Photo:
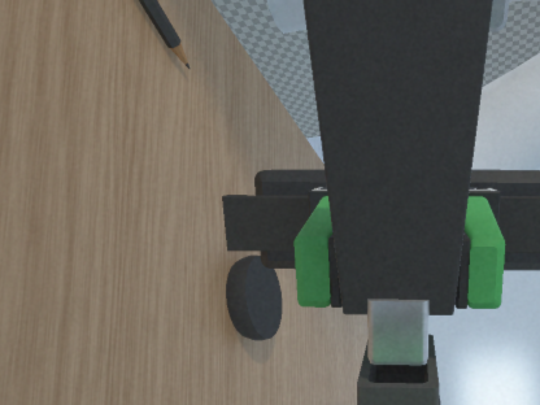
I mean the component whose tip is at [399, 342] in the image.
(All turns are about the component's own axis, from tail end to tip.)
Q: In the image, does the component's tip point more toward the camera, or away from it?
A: Away
